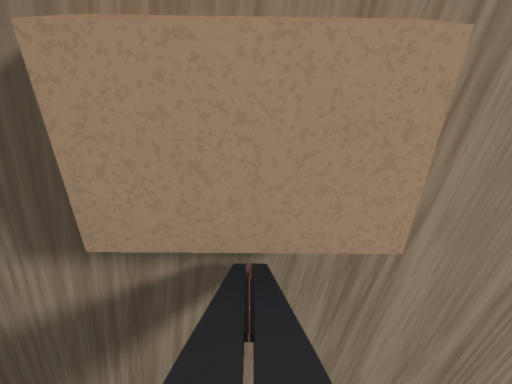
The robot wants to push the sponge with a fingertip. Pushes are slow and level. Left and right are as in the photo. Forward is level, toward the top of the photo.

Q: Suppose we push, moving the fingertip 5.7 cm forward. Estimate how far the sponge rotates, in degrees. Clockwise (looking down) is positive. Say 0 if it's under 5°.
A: 0
